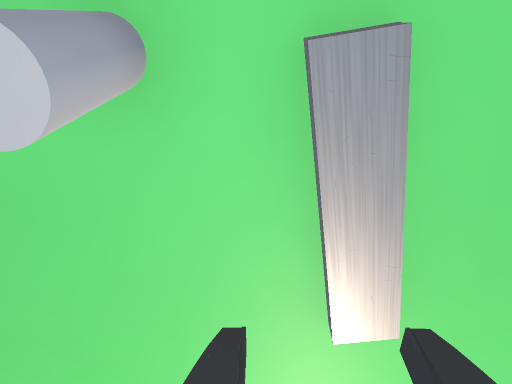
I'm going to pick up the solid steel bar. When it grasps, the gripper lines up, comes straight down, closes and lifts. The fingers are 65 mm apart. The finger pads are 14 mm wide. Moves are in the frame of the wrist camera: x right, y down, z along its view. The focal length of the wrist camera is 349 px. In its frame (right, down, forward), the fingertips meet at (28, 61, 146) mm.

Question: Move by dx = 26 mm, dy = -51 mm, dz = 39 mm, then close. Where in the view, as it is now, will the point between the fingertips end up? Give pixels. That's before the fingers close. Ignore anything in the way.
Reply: (358, 211)

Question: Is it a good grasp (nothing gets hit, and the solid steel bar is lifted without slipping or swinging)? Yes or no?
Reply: Yes
